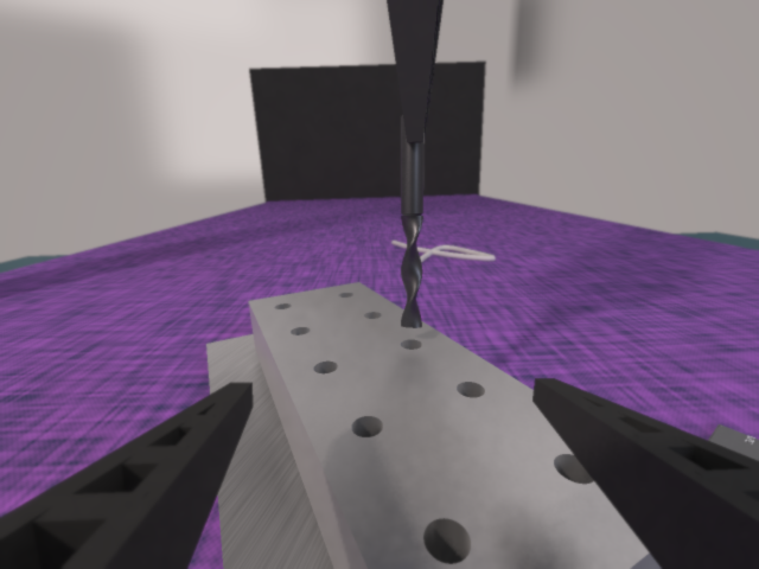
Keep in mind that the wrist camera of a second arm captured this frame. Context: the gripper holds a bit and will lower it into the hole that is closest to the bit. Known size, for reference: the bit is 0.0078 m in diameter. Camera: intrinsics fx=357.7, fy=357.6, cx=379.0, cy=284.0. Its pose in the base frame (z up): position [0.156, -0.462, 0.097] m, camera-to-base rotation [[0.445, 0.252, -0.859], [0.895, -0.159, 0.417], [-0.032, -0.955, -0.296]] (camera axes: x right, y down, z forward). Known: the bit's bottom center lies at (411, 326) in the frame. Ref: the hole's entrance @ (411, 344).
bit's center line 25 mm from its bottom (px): (411, 258)
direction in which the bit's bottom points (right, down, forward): [0.01, 0.98, 0.18]
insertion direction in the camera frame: [0.03, 0.95, 0.30]
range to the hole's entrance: 13.4 cm
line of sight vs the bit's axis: 72.9 degrees
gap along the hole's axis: 7 mm
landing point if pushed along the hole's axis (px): (411, 343)

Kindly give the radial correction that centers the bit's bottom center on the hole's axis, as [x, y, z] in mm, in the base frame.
[0.6, -0.4, 0.0]

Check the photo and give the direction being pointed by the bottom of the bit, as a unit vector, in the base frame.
[0.10, -0.07, -0.99]

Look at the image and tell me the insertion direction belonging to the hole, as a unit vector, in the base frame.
[0.00, 0.00, -1.00]

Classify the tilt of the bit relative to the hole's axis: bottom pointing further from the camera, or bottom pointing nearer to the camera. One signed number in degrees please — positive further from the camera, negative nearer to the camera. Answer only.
-6.9

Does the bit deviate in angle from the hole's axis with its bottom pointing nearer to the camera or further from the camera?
nearer

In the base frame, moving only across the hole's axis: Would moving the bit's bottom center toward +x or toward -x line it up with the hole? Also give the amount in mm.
1 mm +x
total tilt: 6.9 degrees
